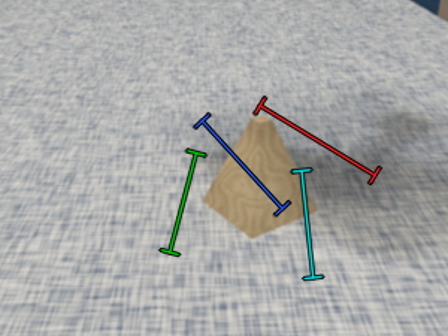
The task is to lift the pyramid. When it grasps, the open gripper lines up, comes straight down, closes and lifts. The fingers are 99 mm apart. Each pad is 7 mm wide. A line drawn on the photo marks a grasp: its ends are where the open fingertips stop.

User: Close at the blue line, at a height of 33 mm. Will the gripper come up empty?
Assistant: Yes.
